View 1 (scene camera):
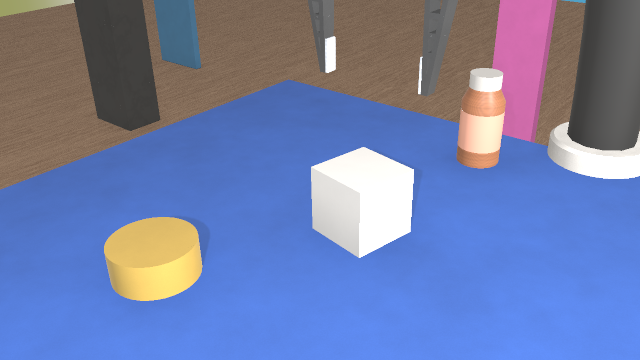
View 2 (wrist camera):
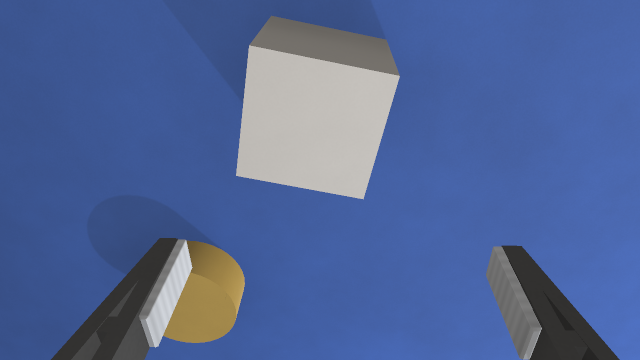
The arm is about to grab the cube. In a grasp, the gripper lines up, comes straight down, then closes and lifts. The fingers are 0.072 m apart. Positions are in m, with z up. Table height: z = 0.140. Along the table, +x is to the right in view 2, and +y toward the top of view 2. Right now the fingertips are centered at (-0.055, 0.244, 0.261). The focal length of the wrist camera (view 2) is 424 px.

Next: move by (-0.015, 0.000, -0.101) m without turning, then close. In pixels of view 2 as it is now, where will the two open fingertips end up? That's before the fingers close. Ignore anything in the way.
(224, 101) and (386, 102)

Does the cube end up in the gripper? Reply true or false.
true
